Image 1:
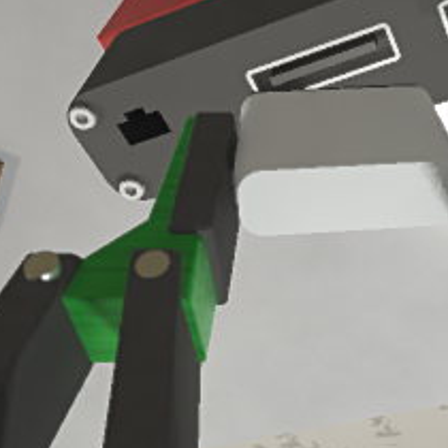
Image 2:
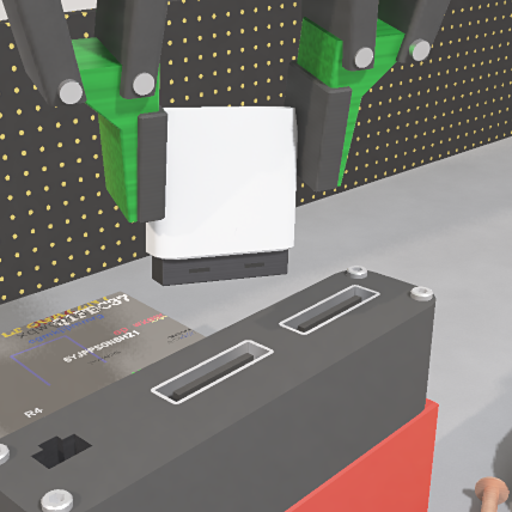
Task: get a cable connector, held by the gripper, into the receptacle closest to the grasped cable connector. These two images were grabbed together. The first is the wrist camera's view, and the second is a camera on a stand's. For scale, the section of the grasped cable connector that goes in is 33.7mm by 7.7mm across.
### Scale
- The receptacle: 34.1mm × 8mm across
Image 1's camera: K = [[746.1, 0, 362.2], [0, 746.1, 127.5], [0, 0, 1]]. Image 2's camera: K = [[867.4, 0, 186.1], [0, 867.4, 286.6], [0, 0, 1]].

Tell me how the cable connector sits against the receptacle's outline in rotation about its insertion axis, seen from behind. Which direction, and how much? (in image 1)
Clockwise, 21 degrees
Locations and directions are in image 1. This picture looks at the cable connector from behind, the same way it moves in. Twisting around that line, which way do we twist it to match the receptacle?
Counterclockwise.
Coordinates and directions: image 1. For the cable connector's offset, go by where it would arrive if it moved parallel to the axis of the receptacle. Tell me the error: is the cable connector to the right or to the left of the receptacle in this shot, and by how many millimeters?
To the right, 3.4 millimeters
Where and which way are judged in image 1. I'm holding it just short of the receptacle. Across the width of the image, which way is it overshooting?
To the right.
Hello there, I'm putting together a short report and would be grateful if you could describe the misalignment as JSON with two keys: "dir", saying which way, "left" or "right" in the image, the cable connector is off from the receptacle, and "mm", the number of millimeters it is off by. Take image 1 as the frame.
{"dir": "right", "mm": 3.4}
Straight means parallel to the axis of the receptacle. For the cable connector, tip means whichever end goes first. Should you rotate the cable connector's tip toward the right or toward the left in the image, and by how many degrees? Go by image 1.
Toward the right, 5°
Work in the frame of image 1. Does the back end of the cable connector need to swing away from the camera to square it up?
Yes
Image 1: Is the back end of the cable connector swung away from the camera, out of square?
No
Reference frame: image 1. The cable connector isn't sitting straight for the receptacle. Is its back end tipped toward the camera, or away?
Toward
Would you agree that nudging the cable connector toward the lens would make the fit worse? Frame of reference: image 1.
Yes
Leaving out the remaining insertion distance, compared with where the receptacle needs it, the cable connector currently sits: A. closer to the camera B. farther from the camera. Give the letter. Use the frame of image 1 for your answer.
A
